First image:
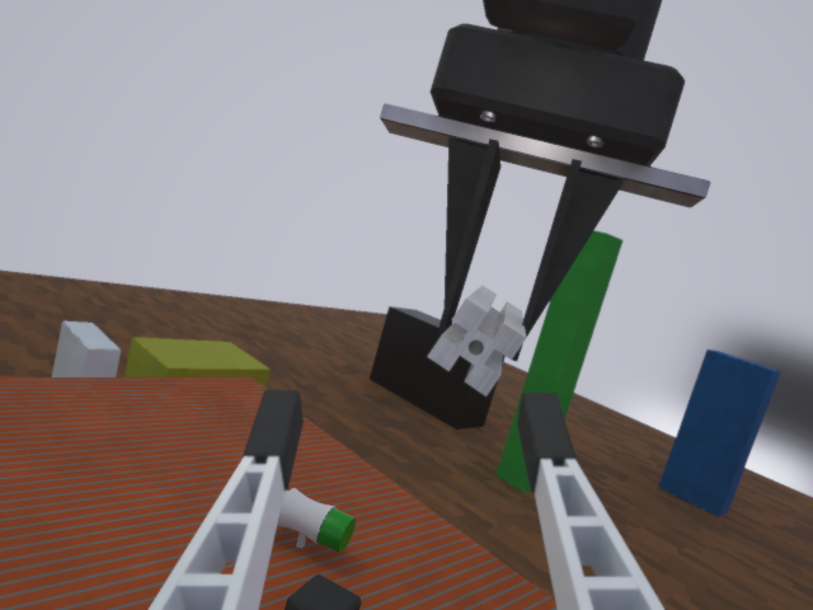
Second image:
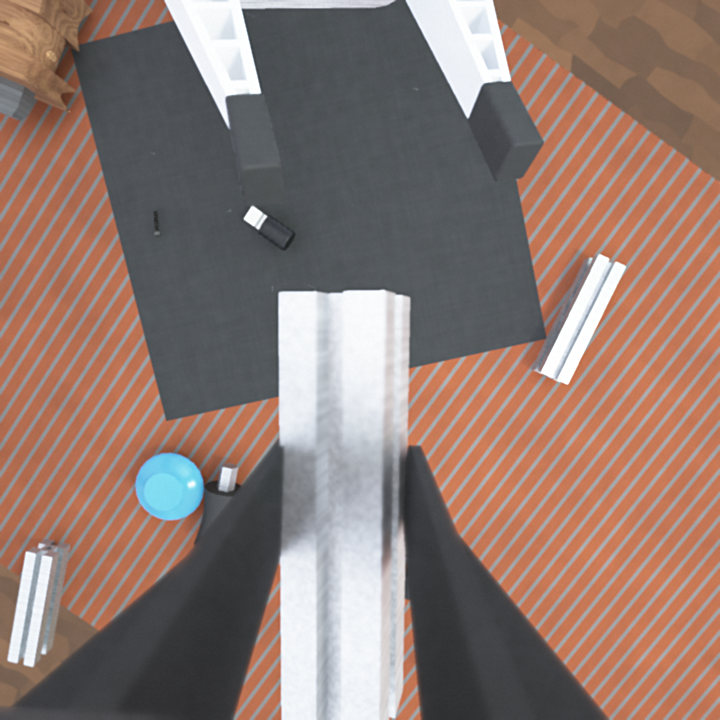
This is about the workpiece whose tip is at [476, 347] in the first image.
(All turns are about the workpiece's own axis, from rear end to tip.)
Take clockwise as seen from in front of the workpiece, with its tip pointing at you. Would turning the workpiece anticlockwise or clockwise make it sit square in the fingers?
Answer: anticlockwise
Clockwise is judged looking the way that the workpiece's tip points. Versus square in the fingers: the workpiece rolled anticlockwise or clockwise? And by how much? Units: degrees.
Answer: anticlockwise, 17 degrees
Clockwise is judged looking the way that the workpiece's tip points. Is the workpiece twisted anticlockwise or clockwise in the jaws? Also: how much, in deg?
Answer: anticlockwise, 17 degrees
